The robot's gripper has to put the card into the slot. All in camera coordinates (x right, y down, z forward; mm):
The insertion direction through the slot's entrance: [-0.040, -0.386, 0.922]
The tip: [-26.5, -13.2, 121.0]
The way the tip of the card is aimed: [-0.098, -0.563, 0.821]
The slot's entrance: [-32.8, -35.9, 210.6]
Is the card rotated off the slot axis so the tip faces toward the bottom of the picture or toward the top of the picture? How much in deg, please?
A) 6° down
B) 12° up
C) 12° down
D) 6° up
B
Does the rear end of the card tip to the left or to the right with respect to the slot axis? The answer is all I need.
right
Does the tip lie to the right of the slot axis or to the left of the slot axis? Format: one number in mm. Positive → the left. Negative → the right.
-2.6
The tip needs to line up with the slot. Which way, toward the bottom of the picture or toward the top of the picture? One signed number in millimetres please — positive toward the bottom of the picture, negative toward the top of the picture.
13.7
